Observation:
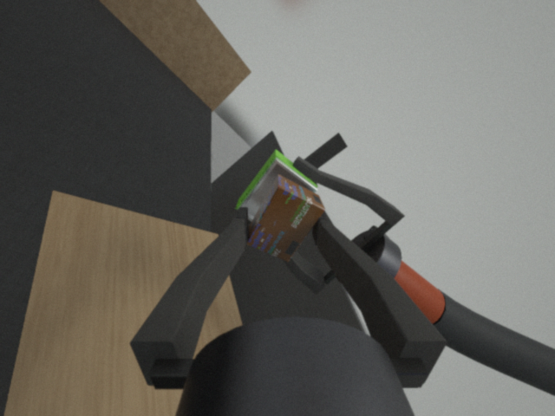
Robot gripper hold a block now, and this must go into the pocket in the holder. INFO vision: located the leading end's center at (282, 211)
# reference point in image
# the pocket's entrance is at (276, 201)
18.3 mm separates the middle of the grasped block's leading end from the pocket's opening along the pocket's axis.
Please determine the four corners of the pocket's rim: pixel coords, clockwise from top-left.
(276, 163), (313, 190), (275, 233), (240, 211)
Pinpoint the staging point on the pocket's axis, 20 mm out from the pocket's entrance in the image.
(276, 210)
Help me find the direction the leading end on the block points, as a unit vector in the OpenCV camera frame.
[-0.01, -0.44, 0.90]
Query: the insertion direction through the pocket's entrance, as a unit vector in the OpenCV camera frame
[-0.01, -0.44, 0.90]
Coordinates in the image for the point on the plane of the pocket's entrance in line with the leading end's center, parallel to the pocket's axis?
(282, 202)
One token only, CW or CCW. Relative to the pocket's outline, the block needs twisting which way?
CW
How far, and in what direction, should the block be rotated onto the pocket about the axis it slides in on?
9 degrees clockwise
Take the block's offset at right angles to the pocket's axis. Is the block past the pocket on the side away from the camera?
Yes
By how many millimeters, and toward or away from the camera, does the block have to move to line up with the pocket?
1.6 mm toward the camera.
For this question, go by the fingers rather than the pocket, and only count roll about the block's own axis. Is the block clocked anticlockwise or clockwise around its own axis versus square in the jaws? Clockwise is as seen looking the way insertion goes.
clockwise
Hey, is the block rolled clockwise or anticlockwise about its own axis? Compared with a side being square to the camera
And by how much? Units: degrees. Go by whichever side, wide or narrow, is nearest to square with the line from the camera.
33° clockwise
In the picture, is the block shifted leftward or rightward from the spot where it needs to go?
It's shifted rightward.
